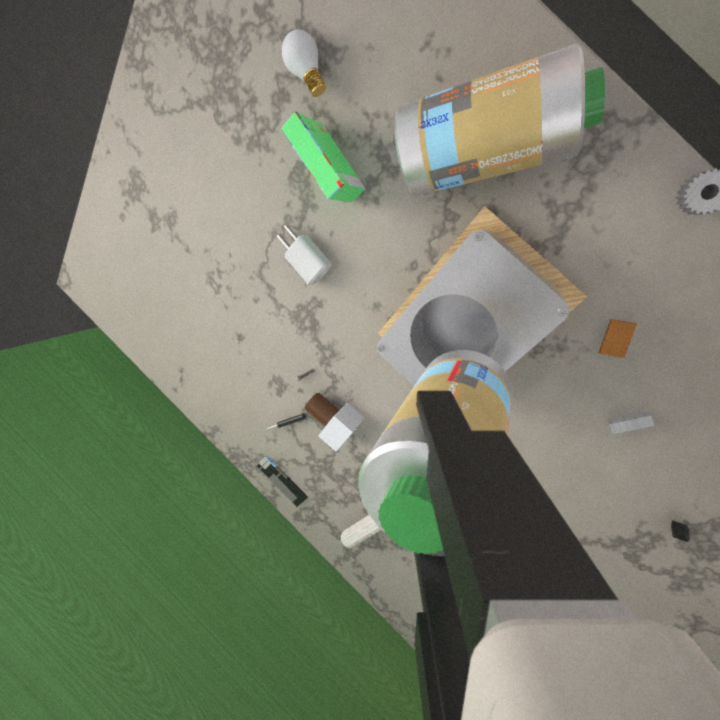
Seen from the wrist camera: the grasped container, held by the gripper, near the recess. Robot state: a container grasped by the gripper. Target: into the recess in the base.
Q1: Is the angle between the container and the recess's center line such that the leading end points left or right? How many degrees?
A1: Right, 1 deg
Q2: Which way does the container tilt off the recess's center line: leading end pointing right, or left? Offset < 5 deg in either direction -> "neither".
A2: neither
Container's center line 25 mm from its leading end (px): (458, 407)
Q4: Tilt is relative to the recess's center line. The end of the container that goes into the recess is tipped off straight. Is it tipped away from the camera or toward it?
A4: toward
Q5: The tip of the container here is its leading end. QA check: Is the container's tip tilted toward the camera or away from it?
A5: The tip is tilted 3° toward the camera.
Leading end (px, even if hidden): (465, 390)
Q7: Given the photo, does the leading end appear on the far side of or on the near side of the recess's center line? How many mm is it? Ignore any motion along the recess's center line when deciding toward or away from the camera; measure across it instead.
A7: Far side, 17.7 mm
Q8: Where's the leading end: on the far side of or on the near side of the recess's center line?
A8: Far side
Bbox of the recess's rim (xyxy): [410, 294, 497, 378]
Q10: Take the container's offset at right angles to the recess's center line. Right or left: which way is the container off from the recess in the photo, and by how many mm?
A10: Right, 24.3 mm
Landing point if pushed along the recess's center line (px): (472, 370)
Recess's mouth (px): (452, 338)
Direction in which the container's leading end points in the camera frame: [0.39, -0.38, 0.84]
